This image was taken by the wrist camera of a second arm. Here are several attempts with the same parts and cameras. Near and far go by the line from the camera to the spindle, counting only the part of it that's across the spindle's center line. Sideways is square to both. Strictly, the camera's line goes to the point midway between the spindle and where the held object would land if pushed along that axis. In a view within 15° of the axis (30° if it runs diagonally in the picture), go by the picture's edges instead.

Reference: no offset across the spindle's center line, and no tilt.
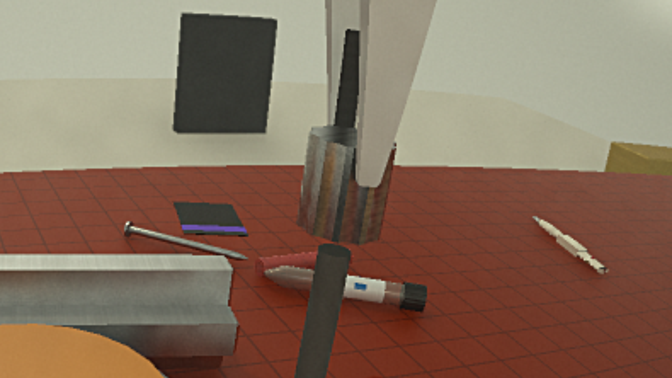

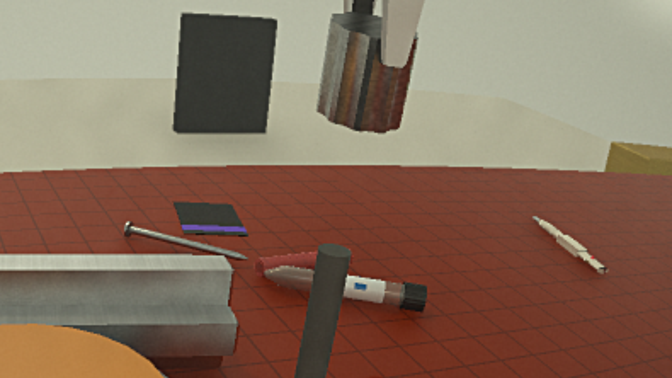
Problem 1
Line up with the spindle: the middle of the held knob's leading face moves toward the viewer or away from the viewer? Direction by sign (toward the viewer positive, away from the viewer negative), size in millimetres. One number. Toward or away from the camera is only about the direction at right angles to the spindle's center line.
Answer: 6.8
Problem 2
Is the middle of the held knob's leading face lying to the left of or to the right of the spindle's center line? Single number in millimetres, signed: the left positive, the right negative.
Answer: -0.3

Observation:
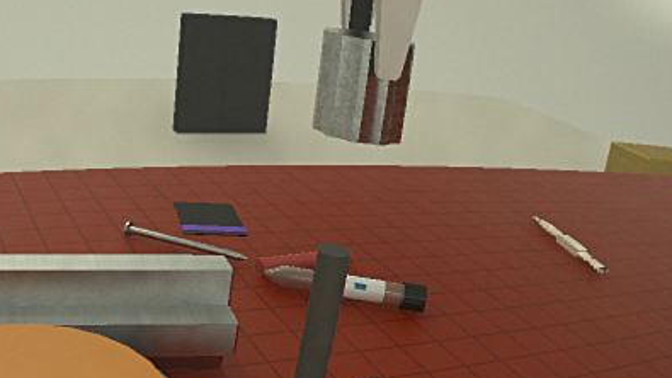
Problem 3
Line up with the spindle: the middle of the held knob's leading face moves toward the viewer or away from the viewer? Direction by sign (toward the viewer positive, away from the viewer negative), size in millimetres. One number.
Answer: -1.3
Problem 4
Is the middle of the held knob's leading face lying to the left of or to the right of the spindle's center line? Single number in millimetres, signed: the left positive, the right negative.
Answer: -0.5
